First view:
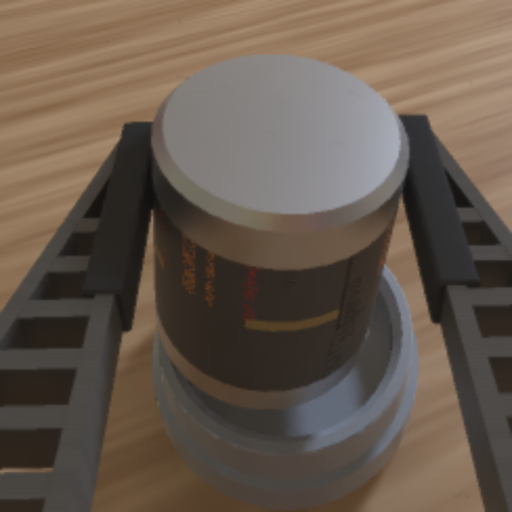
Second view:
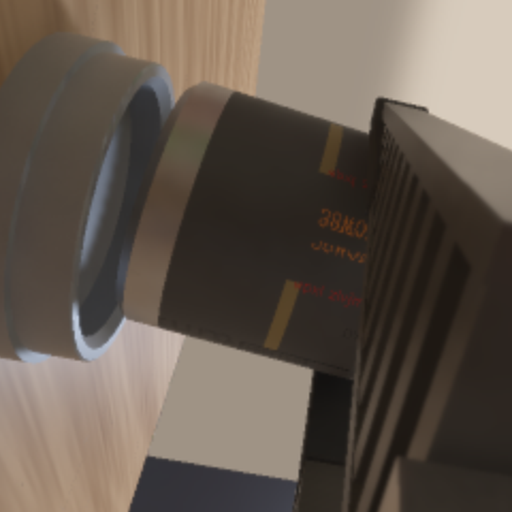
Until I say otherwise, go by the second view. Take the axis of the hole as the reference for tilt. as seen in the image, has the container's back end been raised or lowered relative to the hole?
it's been lowered.
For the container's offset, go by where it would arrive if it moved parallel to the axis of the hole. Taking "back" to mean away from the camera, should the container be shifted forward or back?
back
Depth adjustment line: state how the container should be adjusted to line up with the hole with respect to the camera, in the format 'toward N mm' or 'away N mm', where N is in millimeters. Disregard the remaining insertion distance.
away 2.7 mm
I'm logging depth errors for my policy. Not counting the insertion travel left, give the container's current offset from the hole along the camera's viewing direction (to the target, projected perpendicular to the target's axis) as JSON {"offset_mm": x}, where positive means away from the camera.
{"offset_mm": -2.7}
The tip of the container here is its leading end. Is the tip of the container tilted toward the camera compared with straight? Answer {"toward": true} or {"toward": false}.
{"toward": true}
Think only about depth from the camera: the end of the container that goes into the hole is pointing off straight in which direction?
Toward the camera
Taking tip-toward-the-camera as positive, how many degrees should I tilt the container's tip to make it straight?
-3 degrees
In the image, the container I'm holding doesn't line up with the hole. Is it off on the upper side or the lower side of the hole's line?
upper
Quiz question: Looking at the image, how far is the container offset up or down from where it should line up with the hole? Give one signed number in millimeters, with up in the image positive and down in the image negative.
+4.0 mm
